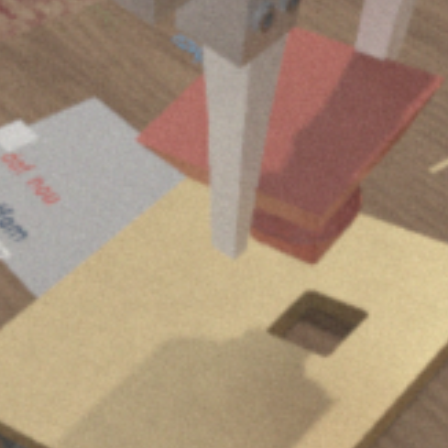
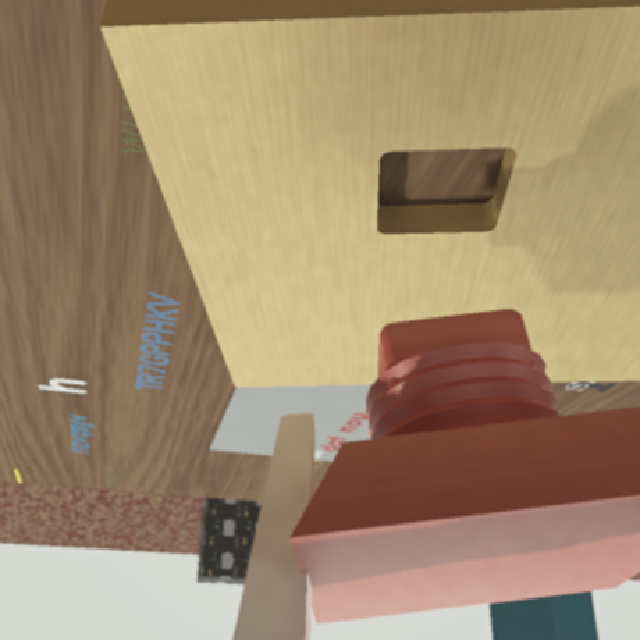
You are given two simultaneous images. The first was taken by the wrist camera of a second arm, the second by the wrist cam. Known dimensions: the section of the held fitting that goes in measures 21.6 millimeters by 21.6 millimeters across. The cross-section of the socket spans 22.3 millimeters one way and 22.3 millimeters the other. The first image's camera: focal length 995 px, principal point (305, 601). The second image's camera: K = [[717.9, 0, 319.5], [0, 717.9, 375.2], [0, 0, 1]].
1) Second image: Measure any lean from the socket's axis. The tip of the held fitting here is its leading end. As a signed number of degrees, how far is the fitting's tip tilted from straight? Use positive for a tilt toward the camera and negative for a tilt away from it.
-2.2°

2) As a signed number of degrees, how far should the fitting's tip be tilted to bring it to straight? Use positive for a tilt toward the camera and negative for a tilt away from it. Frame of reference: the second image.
+2.2°

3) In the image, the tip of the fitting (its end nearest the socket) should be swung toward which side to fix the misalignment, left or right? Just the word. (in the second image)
right

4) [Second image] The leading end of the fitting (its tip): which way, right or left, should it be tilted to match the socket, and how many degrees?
Right, 7.0°

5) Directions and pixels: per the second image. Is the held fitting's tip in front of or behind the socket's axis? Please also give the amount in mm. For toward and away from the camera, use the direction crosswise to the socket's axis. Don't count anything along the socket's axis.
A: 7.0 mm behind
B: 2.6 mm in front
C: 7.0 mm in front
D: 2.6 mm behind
D

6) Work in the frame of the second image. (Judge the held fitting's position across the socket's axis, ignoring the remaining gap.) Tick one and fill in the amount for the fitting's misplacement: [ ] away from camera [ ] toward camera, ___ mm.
Away from camera, 2.6 mm

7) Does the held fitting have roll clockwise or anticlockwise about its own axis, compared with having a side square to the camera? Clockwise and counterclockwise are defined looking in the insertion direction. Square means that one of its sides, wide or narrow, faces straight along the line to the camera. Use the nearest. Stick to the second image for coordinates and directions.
Clockwise

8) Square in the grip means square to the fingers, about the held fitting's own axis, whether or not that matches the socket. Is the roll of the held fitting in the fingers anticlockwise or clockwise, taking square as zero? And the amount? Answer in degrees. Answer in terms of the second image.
0.2 degrees anticlockwise
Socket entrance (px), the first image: (317, 322)
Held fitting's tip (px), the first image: (304, 227)
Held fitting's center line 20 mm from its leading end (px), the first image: (296, 164)
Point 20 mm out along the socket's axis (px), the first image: (312, 263)
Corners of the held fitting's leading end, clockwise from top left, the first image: (295, 191), (358, 216), (314, 266), (251, 239)
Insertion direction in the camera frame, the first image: [0.08, 0.56, 0.82]
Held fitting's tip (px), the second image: (443, 350)
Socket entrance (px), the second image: (441, 194)
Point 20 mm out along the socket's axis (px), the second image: (450, 292)
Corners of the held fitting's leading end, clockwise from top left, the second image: (381, 323), (518, 307), (495, 373), (378, 387)
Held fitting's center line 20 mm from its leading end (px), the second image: (468, 465)
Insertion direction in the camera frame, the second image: [0.00, -0.90, 0.43]
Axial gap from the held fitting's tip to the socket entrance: 29.1 mm
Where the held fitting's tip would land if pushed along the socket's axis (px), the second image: (432, 205)
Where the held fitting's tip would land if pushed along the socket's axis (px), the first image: (312, 316)
